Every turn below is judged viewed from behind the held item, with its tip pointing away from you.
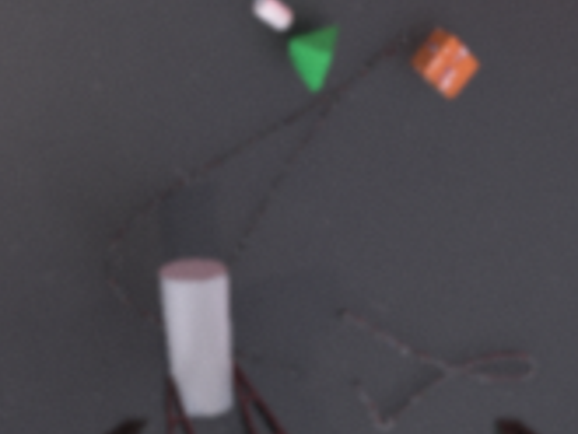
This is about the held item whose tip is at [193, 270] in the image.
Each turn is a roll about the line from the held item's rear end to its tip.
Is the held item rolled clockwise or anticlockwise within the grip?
Anticlockwise
